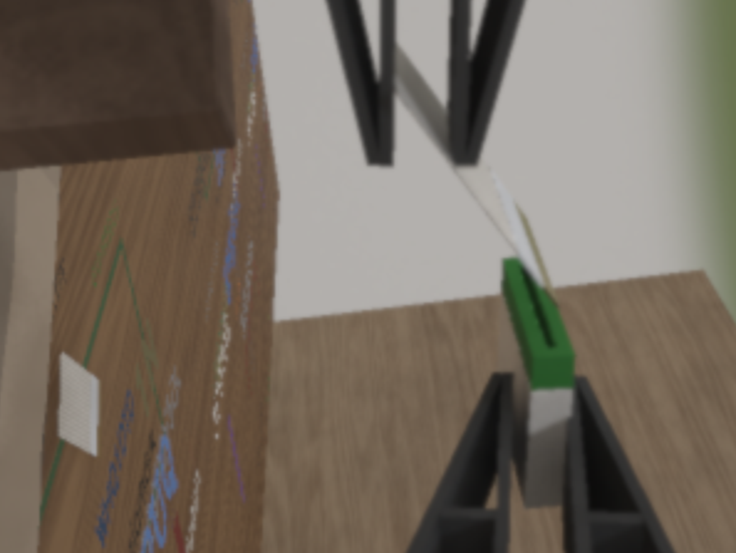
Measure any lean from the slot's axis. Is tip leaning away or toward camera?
away

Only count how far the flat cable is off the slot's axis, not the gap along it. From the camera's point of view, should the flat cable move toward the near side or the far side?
Toward the far side.

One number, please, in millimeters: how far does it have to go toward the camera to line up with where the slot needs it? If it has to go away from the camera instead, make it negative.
-2 mm

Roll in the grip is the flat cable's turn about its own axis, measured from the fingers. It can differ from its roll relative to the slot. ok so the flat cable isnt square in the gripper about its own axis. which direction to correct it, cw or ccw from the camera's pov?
cw

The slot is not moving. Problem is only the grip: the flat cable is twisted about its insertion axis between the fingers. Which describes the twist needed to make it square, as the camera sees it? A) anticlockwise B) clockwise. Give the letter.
B

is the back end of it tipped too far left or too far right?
left
